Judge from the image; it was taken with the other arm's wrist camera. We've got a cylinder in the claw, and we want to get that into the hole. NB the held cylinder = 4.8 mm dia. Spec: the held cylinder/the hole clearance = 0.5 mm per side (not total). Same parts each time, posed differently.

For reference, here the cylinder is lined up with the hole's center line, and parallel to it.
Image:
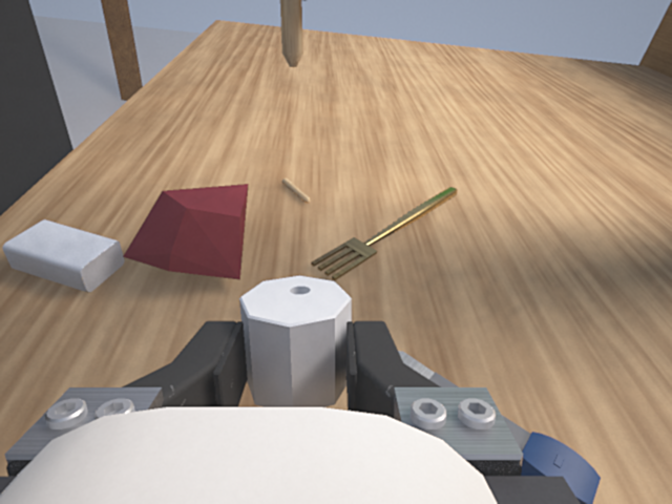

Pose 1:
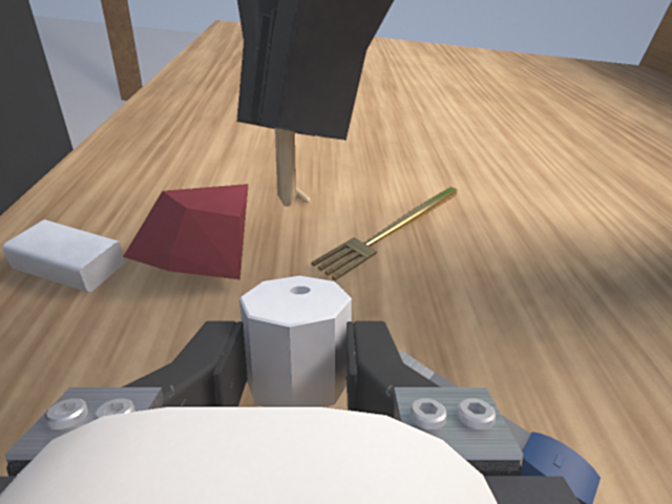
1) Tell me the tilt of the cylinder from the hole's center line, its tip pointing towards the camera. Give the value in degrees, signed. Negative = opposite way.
0
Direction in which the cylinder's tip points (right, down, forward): [-0.01, 0.94, 0.34]
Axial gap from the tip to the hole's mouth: 23.8 mm

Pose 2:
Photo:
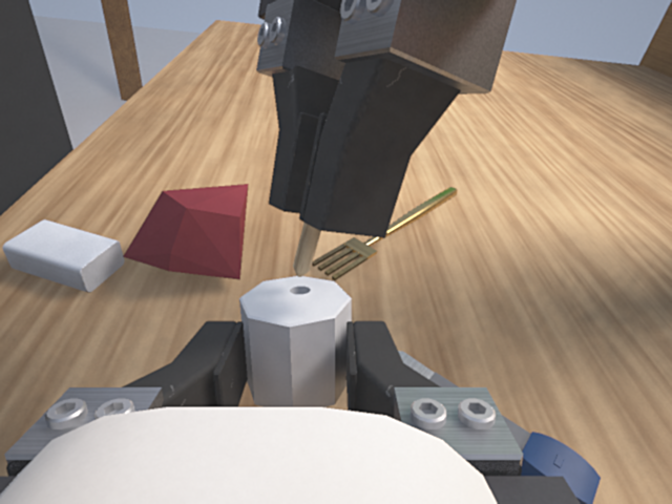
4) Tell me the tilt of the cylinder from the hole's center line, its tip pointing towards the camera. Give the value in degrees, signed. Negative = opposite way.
-14
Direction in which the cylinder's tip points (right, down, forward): [-0.26, 0.82, 0.52]
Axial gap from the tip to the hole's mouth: 4.4 mm

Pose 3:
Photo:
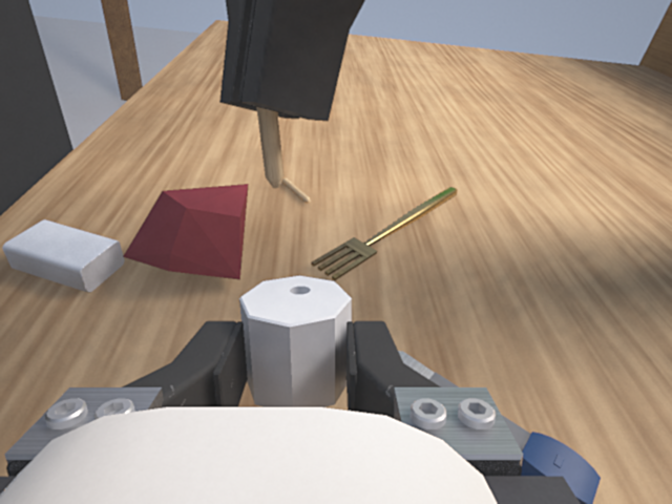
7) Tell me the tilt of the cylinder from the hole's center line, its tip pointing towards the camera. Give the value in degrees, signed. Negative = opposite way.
-2
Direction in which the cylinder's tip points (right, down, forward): [0.06, 0.92, 0.38]
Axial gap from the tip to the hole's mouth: 28.2 mm

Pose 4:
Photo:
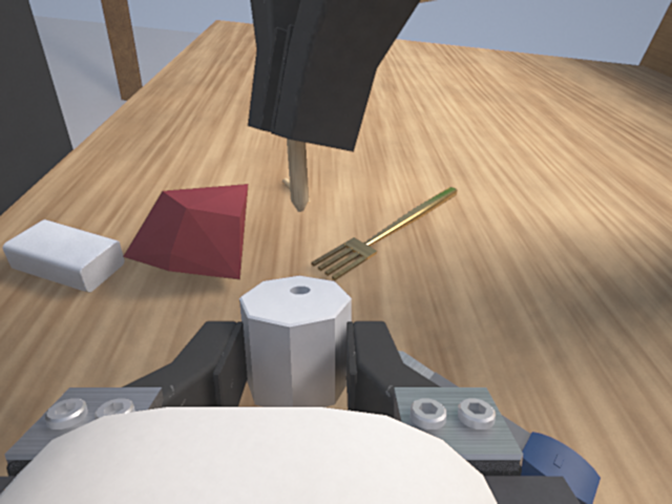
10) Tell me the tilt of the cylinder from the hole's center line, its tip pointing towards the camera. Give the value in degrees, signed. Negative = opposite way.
3
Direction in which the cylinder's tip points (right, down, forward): [0.04, 0.96, 0.28]
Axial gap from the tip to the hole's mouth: 21.6 mm
